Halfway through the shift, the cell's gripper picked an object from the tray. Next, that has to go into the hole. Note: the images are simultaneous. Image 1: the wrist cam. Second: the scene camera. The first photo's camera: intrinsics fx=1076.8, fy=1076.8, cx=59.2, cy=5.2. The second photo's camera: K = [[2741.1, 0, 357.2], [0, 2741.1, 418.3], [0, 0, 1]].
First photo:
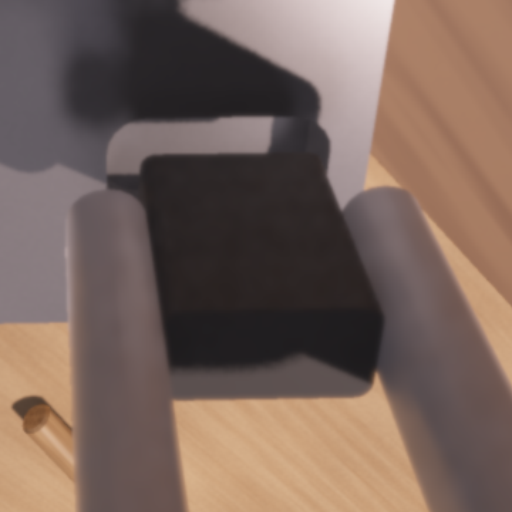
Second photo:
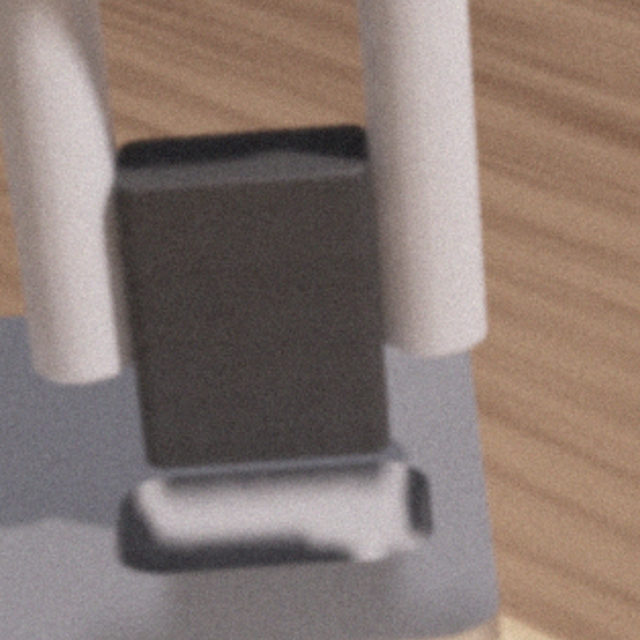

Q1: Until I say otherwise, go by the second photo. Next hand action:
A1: Shift the object 3 mm closer to the camera. Then push it straight in.
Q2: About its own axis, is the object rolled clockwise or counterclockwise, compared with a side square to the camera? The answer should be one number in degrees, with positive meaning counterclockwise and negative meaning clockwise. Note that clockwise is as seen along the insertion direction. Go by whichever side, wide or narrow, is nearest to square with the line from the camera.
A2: -3
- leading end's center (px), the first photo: [228, 193]
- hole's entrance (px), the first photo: [216, 179]
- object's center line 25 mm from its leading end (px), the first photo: [263, 329]
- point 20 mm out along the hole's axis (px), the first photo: [241, 276]
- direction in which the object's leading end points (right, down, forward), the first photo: [-0.02, -0.45, 0.89]
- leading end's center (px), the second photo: [268, 432]
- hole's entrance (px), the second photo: [273, 516]
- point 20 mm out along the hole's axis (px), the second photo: [255, 330]
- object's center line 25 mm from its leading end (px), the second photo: [245, 195]
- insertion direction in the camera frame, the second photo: [0.08, 0.90, 0.44]
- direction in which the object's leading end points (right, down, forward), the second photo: [0.07, 0.90, 0.44]
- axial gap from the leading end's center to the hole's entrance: 8 mm
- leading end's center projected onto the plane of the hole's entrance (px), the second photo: [275, 500]
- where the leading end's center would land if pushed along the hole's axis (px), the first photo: [219, 160]
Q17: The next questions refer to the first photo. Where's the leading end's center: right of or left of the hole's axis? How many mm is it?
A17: right, 1 mm
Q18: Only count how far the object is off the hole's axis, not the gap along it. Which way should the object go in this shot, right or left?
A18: It should go left.
